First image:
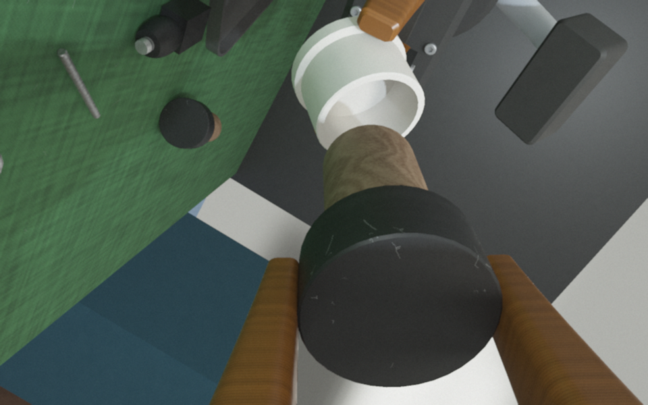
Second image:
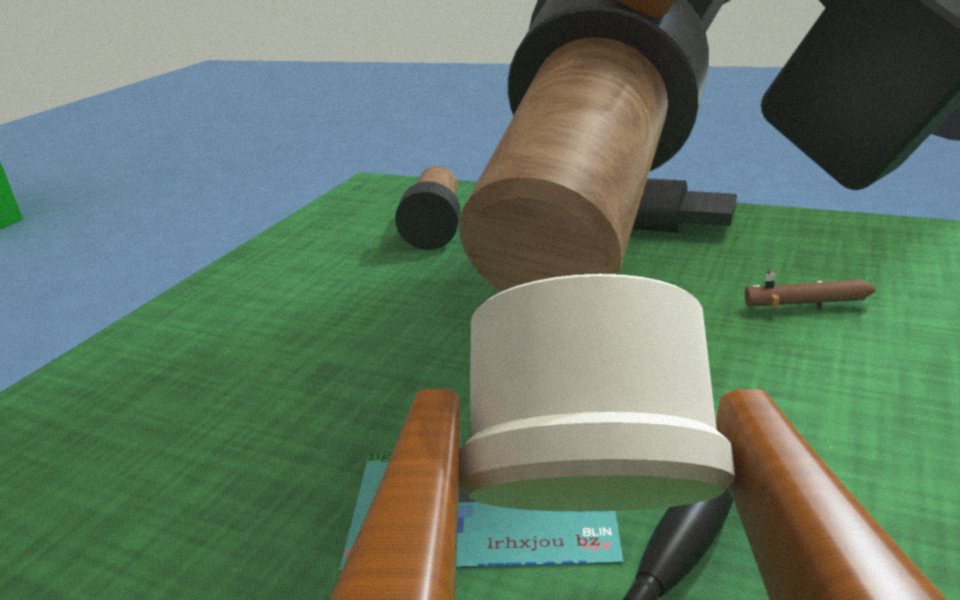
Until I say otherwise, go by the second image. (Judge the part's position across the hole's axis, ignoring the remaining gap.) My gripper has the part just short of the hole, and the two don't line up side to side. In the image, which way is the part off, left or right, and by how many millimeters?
Left, 6.8 mm
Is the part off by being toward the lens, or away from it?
Away from the lens, 1.6 mm.
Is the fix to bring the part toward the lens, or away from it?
Toward the lens, 1.6 mm.
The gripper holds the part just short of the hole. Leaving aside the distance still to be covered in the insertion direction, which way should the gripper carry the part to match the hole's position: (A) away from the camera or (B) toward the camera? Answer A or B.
B
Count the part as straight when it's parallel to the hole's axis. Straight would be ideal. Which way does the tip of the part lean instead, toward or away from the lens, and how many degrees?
Toward the lens, 23°
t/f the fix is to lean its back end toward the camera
true
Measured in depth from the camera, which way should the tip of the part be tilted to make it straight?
Away from the camera
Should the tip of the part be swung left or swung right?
It should be swung right.
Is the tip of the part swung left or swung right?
It's swung left.
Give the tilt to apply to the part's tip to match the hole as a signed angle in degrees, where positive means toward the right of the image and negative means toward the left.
+16°
